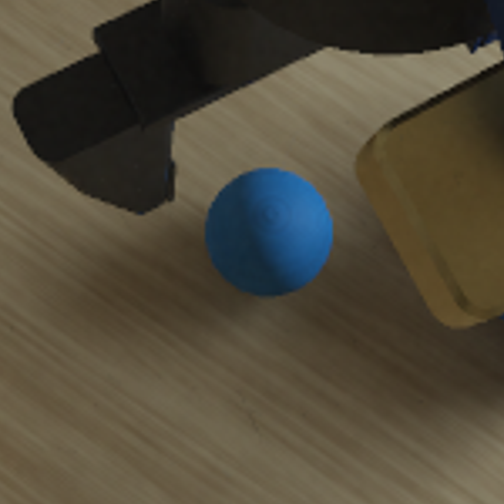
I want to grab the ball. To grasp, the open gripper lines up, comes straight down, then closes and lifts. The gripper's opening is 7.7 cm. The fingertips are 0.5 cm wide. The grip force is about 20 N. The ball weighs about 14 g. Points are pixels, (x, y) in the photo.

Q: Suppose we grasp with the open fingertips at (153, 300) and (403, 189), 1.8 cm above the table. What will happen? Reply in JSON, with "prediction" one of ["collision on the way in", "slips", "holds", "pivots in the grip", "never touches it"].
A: {"prediction": "holds"}
